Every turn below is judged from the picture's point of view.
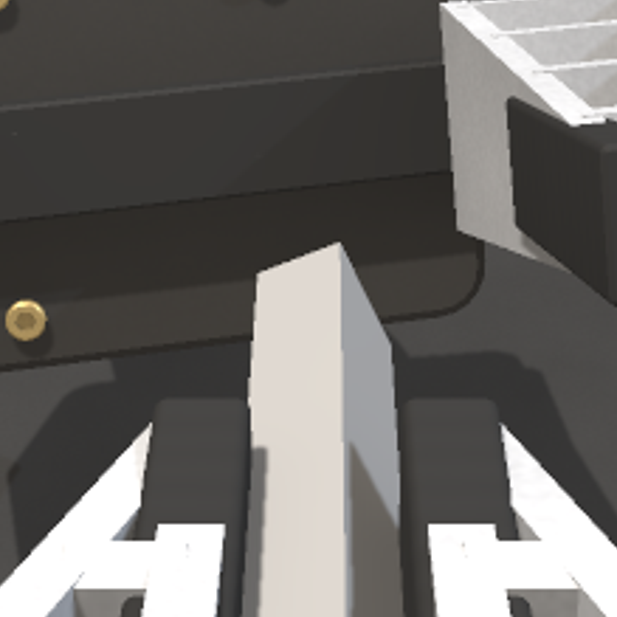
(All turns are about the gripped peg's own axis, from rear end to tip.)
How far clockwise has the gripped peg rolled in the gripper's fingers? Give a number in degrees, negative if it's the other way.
-24
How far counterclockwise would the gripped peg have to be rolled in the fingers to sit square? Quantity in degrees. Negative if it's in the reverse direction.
-24
